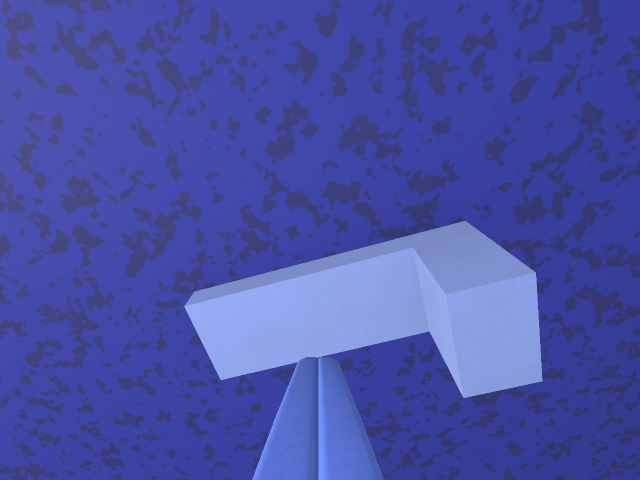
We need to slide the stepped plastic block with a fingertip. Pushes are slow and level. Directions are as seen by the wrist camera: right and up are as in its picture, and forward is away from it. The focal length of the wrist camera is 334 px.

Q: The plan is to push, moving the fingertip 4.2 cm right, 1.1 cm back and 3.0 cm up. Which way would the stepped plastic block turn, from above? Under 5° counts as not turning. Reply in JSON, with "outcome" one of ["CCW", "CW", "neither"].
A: {"outcome": "CW"}
